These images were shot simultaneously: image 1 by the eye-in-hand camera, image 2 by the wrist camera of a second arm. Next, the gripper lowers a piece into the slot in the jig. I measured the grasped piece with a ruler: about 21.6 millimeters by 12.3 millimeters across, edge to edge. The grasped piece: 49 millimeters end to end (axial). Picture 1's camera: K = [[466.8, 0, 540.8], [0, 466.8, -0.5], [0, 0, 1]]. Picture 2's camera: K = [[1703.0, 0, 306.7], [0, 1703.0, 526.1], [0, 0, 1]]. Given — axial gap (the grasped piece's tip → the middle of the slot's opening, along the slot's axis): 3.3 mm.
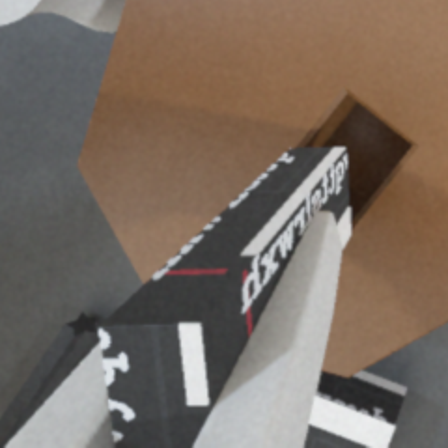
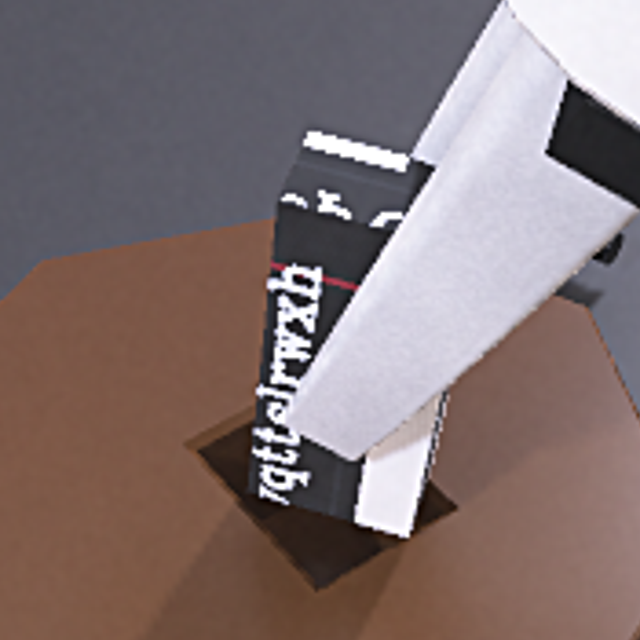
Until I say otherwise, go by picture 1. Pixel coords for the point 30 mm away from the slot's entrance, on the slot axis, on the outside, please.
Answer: [268, 231]
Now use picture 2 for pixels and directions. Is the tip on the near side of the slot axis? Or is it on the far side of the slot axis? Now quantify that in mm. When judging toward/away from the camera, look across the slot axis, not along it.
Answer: Near side, 4 mm
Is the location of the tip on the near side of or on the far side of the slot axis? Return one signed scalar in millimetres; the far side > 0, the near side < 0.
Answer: -4
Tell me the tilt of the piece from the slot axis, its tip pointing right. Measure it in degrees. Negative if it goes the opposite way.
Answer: -8
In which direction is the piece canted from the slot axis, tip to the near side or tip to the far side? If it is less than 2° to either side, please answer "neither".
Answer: neither
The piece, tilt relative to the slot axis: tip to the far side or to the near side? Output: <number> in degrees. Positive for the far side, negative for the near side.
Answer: 1
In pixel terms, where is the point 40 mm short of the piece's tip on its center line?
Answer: [378, 252]
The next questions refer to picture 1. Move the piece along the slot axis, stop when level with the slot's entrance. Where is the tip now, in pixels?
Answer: [327, 185]
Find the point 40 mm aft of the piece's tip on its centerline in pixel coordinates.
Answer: [206, 340]
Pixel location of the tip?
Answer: [321, 191]
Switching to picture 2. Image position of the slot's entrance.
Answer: [317, 475]
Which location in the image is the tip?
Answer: [340, 480]
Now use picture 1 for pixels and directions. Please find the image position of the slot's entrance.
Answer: [339, 169]
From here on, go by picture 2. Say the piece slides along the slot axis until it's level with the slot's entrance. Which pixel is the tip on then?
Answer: [341, 496]
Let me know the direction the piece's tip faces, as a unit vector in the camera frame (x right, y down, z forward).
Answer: [-0.09, 0.62, 0.78]
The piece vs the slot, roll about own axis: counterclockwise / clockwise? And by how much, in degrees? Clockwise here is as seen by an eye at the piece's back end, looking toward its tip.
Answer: Counterclockwise, 39°
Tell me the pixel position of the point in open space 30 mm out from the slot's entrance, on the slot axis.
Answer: [307, 311]
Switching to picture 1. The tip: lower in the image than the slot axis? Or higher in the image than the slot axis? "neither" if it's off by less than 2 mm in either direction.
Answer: Lower
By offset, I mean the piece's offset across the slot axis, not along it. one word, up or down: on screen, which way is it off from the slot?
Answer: down
